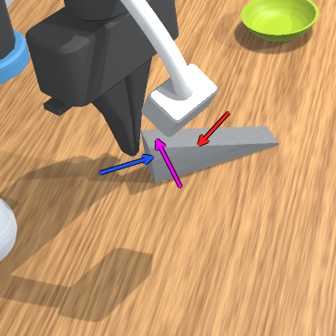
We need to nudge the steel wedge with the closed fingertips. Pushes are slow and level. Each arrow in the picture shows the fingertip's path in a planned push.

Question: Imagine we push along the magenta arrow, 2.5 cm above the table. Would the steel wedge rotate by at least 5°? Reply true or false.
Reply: true

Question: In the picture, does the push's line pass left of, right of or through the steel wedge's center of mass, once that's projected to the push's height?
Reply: Left of it

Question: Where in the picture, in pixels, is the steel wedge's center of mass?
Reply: (194, 148)

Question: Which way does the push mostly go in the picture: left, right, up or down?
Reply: up
